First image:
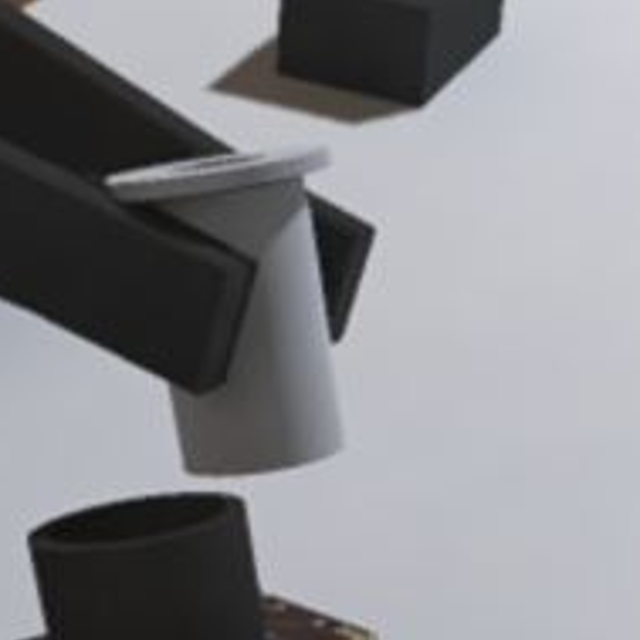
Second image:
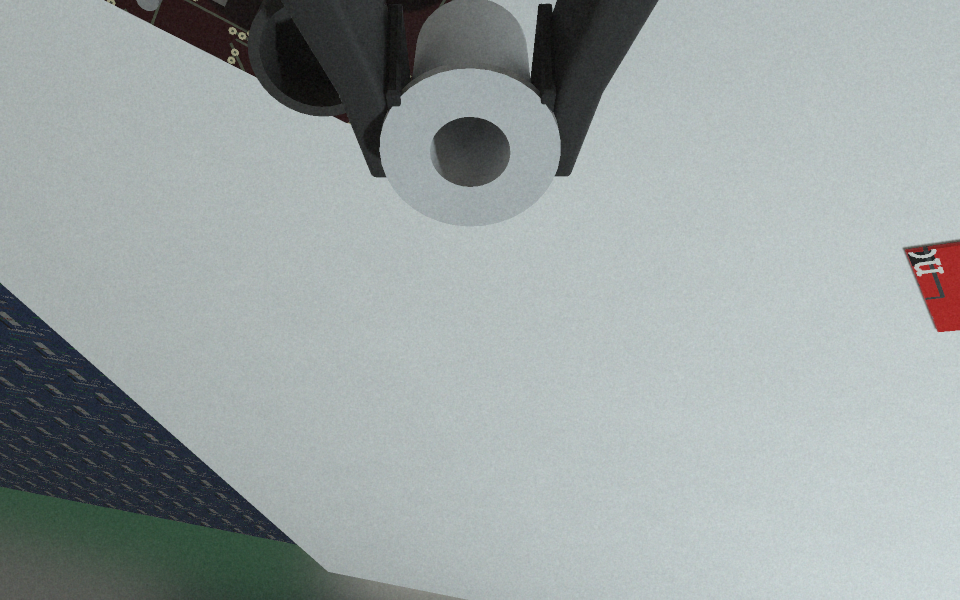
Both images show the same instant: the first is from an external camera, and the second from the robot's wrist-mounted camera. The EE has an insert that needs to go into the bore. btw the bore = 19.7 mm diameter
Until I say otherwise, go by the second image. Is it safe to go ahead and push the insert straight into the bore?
No. Shift the insert 26.7 mm to the left and 6.3 mm further from the camera. Then guide it straight in.
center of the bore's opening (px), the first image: (136, 519)
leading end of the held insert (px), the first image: (265, 456)
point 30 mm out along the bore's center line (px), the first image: (83, 236)
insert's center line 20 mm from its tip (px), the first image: (235, 286)
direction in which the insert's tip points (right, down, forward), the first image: [0.14, 0.92, 0.36]
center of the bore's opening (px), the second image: (316, 56)
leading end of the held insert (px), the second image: (471, 52)
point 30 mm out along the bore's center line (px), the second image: (288, 144)
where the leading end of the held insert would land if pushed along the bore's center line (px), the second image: (471, 51)
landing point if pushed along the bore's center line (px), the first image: (265, 458)

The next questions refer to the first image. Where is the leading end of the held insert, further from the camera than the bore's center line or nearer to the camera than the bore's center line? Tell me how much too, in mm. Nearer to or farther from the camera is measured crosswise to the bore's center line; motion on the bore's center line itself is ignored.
22.7 mm further
